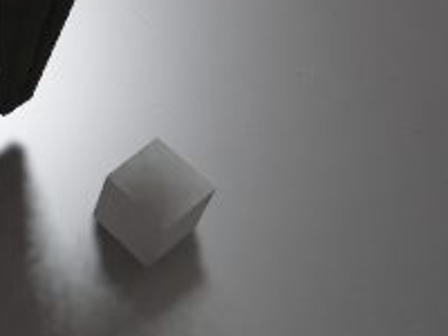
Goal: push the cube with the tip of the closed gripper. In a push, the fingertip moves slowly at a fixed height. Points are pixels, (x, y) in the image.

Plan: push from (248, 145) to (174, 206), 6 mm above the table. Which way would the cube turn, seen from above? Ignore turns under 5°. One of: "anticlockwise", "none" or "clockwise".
clockwise
